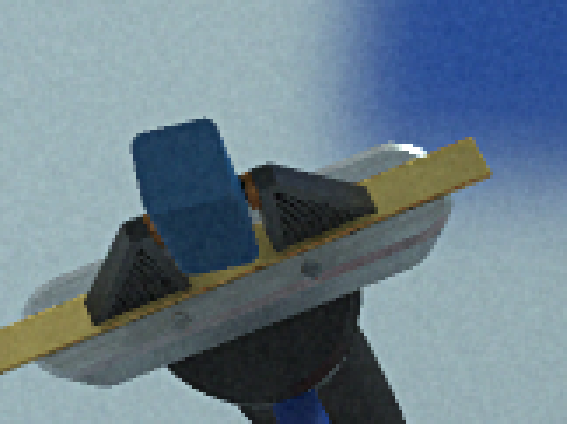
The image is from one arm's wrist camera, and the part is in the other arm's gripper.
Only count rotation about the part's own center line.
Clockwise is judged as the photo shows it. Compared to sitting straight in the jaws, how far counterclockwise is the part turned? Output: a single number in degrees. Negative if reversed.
-11

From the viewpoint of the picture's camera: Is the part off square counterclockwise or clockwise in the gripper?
Clockwise

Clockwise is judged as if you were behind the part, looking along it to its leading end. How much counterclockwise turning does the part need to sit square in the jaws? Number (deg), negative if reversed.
-11

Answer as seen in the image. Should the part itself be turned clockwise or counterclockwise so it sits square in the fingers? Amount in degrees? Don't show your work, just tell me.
Counterclockwise, 11 degrees
